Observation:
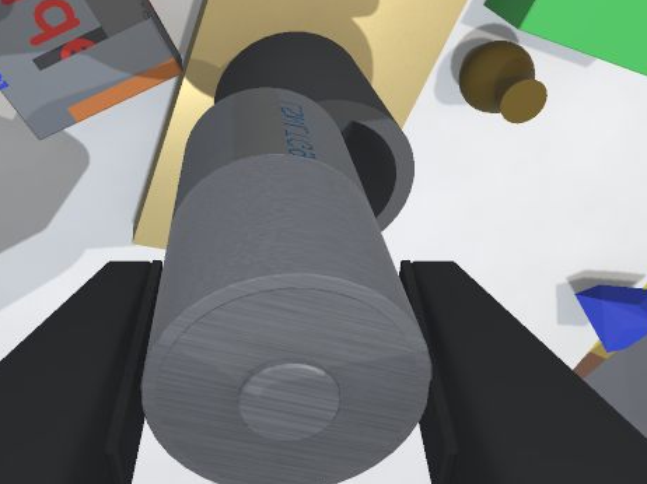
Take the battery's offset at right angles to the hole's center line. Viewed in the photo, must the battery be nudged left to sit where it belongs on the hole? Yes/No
No

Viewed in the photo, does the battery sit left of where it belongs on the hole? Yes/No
Yes

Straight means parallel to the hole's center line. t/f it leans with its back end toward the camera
true

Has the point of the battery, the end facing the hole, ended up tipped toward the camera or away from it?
Away from it

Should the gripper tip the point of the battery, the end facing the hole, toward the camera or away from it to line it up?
Toward the camera

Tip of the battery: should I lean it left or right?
Left.

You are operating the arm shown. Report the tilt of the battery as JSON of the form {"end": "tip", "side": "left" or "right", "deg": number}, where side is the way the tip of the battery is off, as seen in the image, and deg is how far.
{"end": "tip", "side": "right", "deg": 3.5}

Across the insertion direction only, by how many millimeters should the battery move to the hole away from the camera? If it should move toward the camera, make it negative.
+13.2 mm

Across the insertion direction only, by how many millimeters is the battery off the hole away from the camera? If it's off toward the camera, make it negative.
-13.2 mm
